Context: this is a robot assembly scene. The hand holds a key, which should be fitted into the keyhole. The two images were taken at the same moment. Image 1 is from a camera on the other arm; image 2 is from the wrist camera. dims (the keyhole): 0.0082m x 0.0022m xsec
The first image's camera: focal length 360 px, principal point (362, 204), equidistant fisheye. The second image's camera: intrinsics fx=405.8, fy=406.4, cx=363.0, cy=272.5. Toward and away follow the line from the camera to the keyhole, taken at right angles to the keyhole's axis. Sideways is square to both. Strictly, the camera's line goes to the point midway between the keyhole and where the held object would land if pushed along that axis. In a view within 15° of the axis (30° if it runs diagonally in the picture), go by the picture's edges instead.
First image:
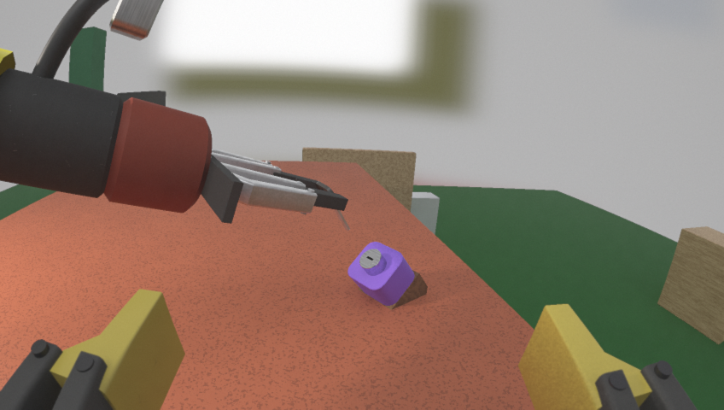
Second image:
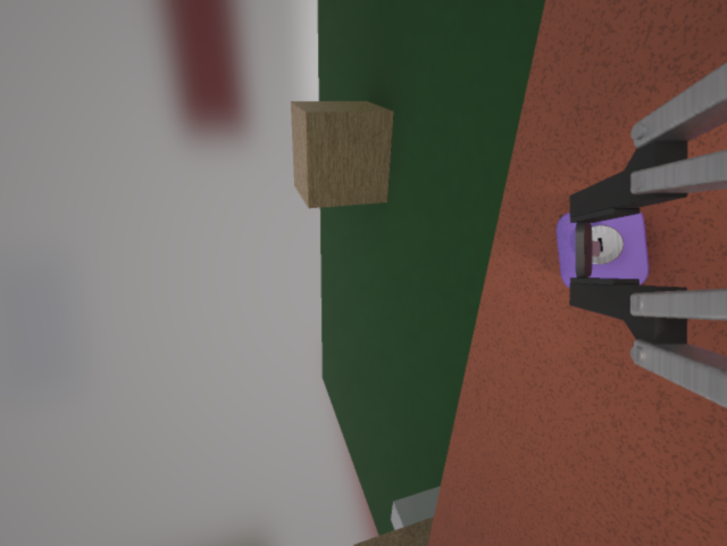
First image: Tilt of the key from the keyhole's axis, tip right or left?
Left
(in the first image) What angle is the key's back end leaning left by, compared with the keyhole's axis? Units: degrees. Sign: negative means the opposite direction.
-6
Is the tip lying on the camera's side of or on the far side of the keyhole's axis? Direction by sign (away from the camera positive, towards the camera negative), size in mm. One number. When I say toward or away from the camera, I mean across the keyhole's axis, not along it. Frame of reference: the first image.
1
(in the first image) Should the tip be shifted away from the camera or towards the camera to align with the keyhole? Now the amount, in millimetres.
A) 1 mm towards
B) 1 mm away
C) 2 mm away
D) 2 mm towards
A
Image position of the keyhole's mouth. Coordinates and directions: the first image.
(370, 258)
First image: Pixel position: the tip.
(347, 229)
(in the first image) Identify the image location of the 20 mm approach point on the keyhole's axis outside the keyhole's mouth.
(360, 246)
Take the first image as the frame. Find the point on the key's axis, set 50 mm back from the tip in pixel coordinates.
(323, 187)
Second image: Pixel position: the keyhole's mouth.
(600, 244)
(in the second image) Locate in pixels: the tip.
(598, 249)
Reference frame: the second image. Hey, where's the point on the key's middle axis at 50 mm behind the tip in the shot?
(581, 250)
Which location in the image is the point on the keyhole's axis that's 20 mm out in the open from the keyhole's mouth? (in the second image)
(599, 246)
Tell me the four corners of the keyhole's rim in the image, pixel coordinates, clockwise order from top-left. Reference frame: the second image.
(597, 238), (601, 237), (603, 251), (599, 252)
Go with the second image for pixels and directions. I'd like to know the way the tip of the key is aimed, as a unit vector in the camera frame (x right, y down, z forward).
[0.60, -0.05, 0.80]
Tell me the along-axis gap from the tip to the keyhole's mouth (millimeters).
44 mm
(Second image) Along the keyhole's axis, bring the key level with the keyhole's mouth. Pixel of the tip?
(599, 246)
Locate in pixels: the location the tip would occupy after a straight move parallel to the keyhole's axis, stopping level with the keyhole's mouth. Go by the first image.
(369, 257)
